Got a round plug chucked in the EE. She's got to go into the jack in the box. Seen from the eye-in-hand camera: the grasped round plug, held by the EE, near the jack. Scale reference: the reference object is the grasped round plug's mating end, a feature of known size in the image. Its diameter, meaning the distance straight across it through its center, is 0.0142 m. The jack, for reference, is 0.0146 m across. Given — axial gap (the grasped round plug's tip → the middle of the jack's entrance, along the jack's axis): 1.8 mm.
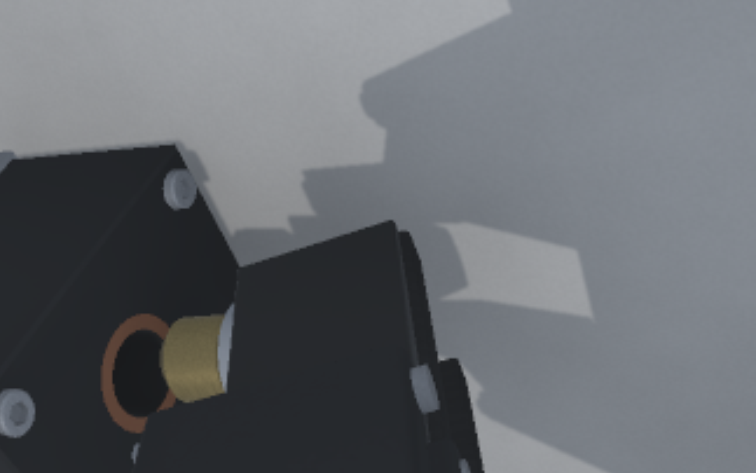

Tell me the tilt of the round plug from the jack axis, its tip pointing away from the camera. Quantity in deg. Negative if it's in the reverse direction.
-5.1
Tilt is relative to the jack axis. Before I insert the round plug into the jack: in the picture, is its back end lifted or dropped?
Lifted
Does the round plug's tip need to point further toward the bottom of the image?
No
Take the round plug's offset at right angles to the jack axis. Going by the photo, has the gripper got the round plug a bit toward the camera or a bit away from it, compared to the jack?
A bit away from the camera, 6.3 mm.
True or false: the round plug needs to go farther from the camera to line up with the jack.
False
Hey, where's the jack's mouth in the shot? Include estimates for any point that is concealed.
[142, 373]
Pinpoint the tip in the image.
[177, 360]
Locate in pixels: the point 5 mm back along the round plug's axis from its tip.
[202, 359]
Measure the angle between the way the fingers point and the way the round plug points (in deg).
71.9
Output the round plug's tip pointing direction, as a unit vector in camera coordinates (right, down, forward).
[-0.88, 0.10, 0.46]
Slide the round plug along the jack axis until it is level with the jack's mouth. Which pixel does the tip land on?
[169, 359]
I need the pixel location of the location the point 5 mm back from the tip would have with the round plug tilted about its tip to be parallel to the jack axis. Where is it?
[200, 362]
